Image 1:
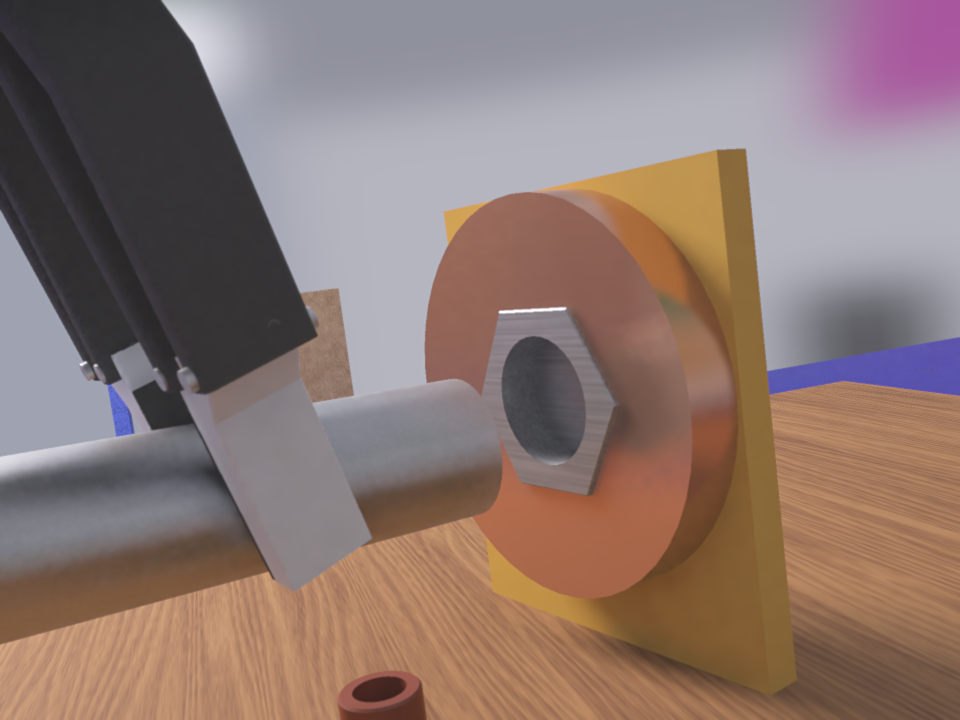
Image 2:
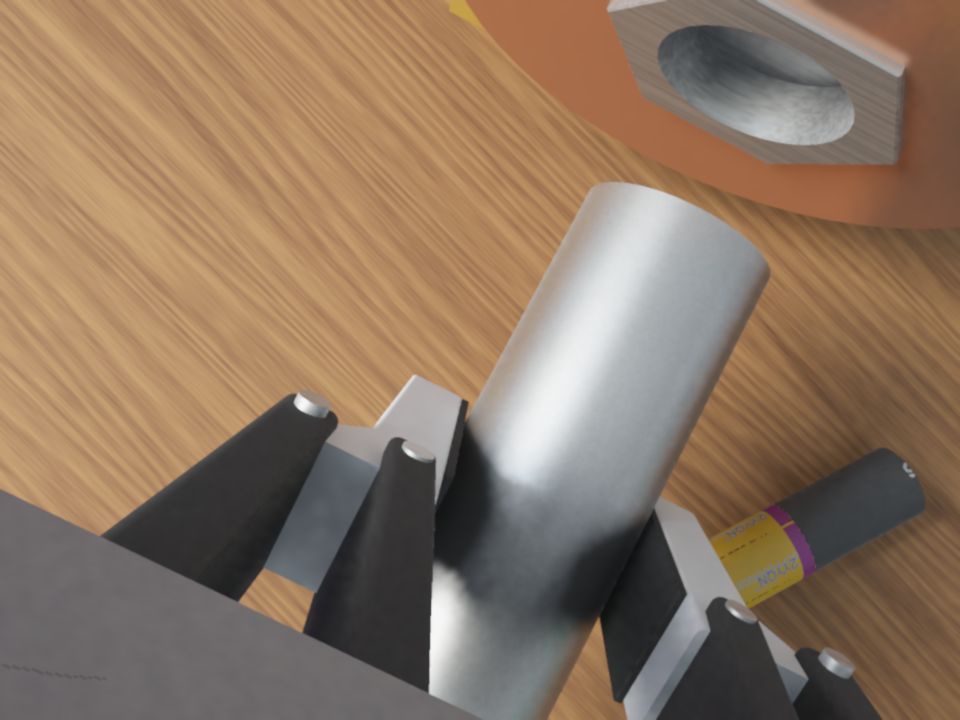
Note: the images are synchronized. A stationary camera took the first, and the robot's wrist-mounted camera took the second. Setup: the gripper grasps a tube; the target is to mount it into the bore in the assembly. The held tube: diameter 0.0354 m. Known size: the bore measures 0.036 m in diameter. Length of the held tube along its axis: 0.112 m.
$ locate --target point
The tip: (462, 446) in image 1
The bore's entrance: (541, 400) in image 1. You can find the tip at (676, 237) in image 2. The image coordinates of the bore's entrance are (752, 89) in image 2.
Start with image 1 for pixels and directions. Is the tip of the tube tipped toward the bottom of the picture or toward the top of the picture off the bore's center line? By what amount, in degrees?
2° down
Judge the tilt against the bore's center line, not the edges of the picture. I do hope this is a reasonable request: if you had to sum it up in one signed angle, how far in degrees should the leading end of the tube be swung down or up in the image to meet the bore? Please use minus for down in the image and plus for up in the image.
+2°
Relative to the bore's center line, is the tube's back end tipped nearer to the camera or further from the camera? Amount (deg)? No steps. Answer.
2° further
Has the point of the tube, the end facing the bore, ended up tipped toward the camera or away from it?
Toward the camera
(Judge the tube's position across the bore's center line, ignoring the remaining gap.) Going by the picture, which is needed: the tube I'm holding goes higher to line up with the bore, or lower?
higher
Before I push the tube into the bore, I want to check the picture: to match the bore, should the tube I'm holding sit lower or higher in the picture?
higher
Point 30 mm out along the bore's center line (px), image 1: (450, 422)
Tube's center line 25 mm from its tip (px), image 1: (376, 466)
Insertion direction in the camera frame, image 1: [0.81, -0.16, 0.56]
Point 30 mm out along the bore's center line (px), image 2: (679, 240)
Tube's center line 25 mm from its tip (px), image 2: (613, 359)
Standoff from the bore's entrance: 27.7 mm
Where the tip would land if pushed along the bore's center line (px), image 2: (741, 103)
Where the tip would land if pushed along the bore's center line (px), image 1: (545, 425)
